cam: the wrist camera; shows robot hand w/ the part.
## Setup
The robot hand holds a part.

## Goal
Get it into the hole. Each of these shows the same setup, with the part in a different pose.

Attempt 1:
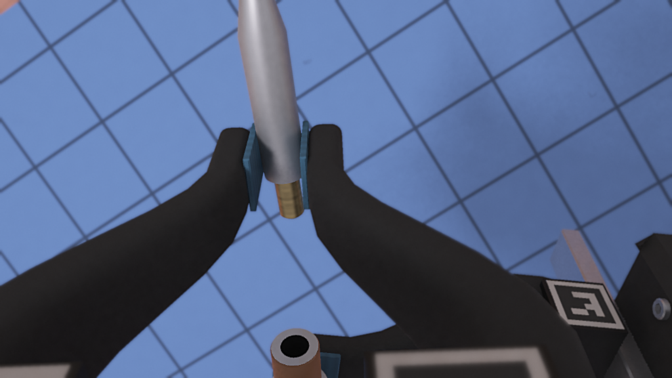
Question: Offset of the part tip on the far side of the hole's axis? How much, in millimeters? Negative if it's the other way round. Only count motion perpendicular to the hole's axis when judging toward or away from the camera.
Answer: +19
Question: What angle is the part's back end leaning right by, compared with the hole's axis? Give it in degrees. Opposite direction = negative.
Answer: -4

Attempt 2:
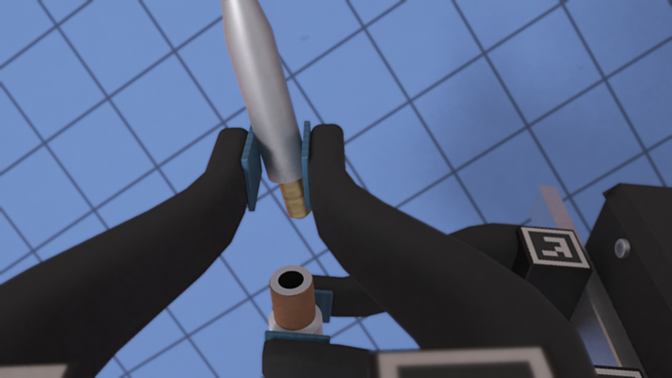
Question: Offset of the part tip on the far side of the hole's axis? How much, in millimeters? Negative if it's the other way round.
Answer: 0
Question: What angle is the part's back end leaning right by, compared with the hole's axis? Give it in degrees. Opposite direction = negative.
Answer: -9
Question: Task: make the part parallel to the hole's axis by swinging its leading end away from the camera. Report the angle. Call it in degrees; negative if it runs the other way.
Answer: +4

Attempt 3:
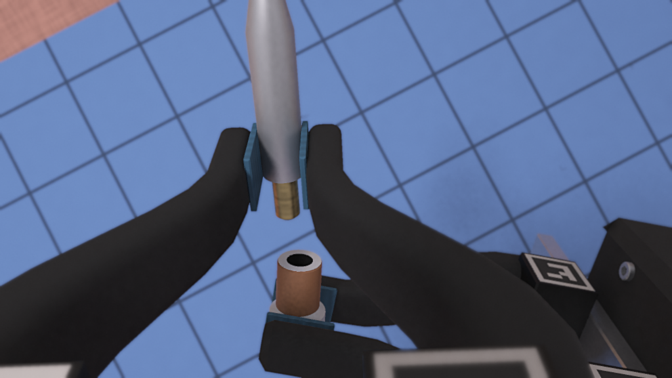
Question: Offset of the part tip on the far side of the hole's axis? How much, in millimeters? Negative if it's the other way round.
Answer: -2
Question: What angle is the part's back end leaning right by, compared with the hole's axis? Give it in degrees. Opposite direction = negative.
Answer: -6
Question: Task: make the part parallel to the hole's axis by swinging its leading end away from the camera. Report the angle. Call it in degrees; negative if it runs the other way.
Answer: -9

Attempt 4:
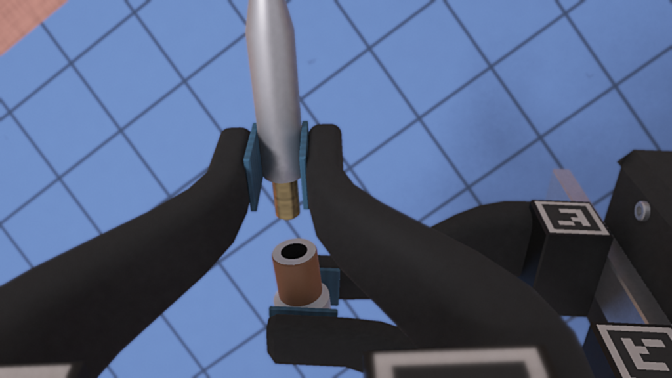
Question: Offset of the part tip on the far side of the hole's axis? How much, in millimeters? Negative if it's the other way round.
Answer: 0
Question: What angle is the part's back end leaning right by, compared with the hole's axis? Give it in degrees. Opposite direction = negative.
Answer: +3
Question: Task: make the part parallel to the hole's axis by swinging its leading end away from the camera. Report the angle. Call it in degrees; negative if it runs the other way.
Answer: -2

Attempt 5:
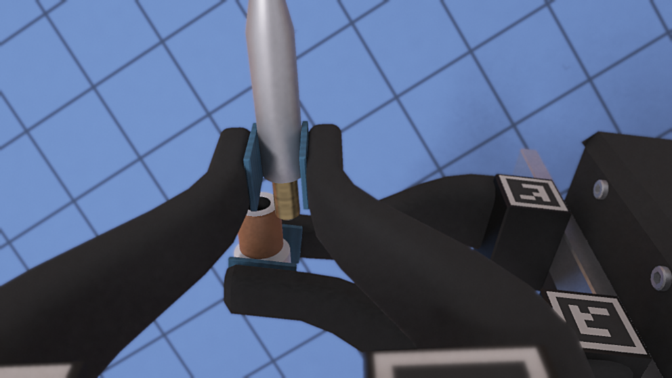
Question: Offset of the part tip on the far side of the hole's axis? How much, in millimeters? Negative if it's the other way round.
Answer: -7
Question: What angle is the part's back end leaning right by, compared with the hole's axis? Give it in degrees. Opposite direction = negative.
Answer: -2
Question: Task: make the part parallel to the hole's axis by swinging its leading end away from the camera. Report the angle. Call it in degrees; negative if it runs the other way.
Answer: 0

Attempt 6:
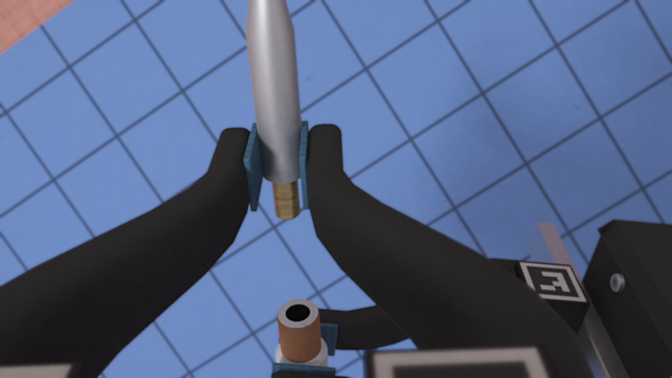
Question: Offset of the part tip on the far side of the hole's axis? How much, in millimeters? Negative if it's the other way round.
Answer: 0
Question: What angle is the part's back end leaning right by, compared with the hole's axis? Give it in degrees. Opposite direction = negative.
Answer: 0
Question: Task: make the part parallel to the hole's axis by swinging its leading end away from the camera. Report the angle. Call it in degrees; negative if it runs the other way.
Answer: 0

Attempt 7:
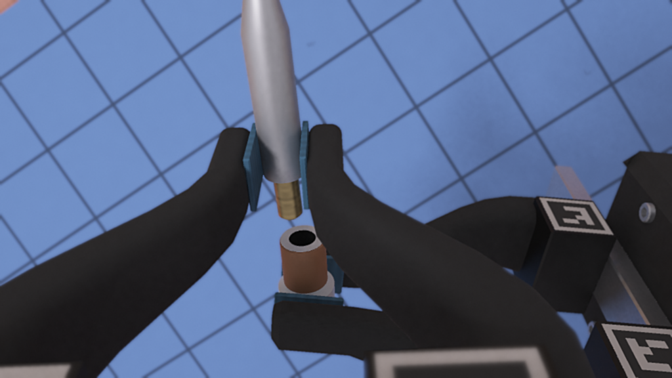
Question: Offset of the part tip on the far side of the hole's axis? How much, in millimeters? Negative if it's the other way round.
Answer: 0
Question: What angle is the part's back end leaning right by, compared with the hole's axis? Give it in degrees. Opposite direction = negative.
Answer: -2

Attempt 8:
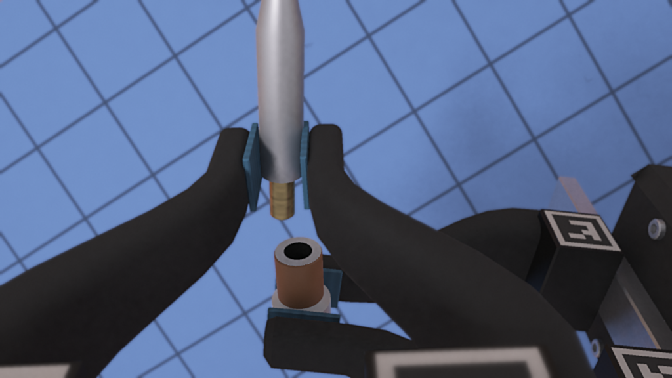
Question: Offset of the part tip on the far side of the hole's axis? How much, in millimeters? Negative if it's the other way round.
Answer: +6
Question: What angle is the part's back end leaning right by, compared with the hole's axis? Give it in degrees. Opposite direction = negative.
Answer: +3
